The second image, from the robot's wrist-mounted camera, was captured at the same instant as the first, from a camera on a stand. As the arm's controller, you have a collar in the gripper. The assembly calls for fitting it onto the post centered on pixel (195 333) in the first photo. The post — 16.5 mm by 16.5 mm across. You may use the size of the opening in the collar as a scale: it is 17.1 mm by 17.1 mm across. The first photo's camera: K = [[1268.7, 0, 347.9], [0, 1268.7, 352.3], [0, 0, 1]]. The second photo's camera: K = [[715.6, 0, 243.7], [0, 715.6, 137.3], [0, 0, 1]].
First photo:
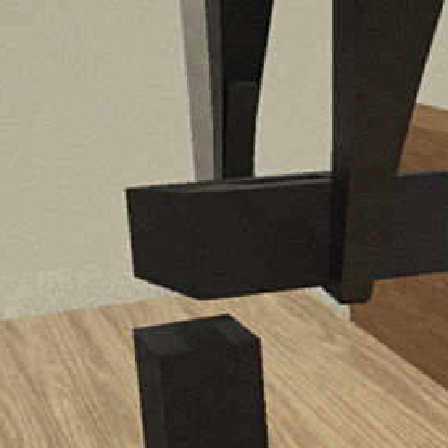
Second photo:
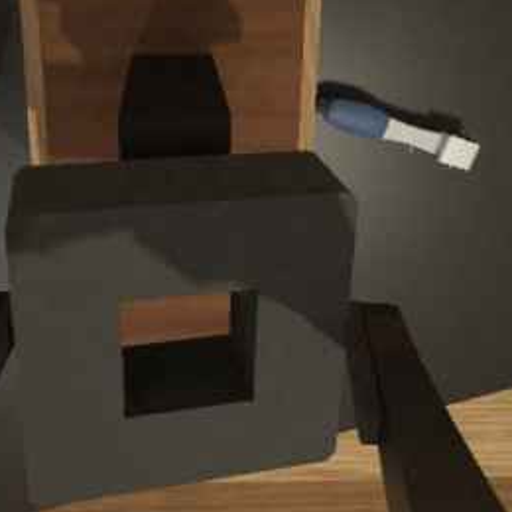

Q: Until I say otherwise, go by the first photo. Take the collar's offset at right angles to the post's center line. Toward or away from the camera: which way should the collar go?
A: Toward the camera
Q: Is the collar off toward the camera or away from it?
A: away
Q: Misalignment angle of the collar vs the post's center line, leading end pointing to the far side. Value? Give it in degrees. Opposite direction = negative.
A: -7.8
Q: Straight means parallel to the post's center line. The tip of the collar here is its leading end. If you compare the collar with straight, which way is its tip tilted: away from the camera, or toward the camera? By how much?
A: Toward the camera, 7.8 degrees
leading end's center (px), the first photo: (287, 273)
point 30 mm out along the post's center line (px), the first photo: (178, 146)
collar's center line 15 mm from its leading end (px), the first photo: (280, 181)
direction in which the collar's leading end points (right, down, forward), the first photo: [0.07, 0.98, 0.18]
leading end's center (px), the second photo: (173, 290)
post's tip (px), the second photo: (175, 168)
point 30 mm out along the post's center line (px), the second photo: (178, 263)
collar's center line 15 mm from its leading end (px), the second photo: (190, 353)
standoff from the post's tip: 7.7 mm
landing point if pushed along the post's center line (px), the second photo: (173, 266)
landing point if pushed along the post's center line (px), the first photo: (290, 318)
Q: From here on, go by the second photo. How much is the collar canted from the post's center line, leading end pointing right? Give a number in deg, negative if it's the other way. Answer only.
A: -7.6
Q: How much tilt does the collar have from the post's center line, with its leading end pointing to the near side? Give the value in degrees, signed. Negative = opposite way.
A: 2.1
